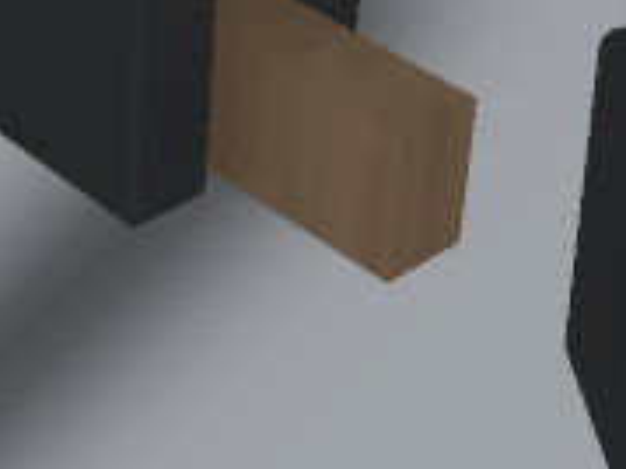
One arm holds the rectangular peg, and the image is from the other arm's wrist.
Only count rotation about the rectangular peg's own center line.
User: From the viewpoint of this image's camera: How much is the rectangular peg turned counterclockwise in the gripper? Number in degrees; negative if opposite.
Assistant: 0
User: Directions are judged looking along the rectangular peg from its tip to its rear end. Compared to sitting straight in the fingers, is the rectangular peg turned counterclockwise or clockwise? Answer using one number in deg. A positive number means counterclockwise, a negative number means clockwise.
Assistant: 0
